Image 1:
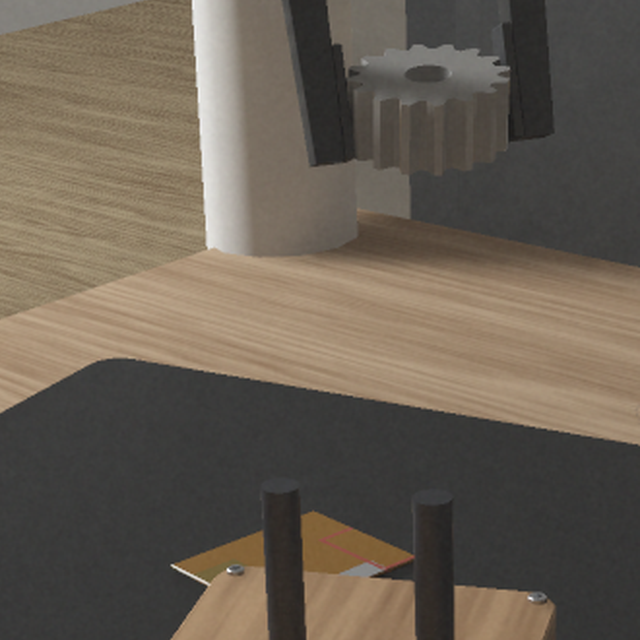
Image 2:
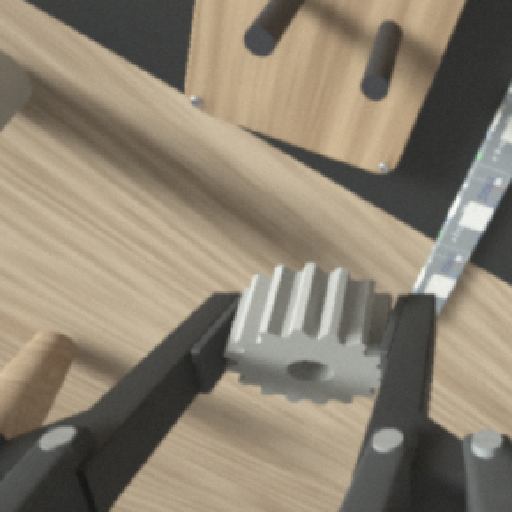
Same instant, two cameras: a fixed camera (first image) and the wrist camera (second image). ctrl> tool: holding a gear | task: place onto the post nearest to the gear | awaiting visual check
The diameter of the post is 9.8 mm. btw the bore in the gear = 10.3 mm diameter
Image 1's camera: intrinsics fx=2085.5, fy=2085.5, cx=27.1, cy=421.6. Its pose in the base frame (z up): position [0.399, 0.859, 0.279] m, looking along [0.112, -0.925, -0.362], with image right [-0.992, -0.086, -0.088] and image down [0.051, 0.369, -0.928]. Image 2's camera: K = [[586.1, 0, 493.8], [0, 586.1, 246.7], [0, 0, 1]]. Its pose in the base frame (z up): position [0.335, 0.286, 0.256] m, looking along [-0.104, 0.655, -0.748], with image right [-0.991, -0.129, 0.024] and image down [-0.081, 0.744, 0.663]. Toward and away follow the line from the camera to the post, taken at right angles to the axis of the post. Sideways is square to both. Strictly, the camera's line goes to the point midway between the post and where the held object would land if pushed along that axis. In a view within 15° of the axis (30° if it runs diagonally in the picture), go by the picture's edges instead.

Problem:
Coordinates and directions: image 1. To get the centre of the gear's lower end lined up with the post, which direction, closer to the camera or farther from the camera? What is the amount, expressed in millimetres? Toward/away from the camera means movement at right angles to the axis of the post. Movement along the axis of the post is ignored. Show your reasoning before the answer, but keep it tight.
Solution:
Image 1: leading end at (427, 142), post at (432, 497)
Image 2: leading end at (322, 308), post at (374, 88)
Let g be the gap along the axis, d the offset away from image 1's camera, and s the offset to the right in image 1
s ≈ 0.4 mm
In image 1 it looks 79.8 mm out along the axis: 0.91 g + 0.4 d = 79.8
In image 2 it looks 52.8 mm out along the axis: 0.47 g - 0.87 d - 0.14 s = 52.8
Solving: g = 92.4 mm, d = -10.8 mm
So: Farther, 10.8 mm

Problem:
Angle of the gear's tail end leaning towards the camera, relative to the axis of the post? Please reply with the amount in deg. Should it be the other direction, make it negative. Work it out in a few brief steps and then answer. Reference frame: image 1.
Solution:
Leading end at (427, 142)
10 mm back along its center line: (427, 100)
If it were straight, that would be at (426, 98)
The difference has a component of 1.7 px closer to the camera
At about 1.04 px/mm, that's 1.7 / 1.04 = 1.6 mm
Its tail end leans asin(1.6 / 10) = 9° that way, so its leading end points farther from the camera
So: 9
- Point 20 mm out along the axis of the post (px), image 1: (431, 421)
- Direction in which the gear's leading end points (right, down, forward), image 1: [0.09, 0.85, 0.51]
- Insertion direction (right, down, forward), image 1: [0.09, 0.93, 0.36]
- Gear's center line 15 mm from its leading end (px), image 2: (311, 365)
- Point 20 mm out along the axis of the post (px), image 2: (366, 117)
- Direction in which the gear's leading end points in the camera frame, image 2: [-0.02, -0.78, 0.63]
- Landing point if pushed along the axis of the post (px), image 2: (373, 116)
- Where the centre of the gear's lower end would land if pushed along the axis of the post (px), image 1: (434, 515)

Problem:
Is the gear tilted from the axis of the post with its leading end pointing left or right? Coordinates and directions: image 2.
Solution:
Left

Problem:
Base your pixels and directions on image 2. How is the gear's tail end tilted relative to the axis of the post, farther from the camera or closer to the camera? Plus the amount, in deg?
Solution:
Farther, 9°

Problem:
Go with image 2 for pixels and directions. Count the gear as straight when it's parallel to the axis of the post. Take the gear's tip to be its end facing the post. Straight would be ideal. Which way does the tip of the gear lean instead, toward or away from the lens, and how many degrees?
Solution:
Toward the lens, 9°
